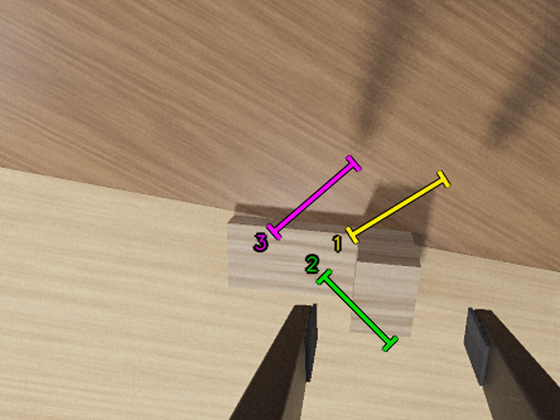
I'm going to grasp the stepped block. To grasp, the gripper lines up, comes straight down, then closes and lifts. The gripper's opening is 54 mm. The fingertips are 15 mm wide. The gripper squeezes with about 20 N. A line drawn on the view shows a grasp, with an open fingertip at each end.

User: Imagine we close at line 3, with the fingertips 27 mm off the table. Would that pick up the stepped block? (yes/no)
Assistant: no
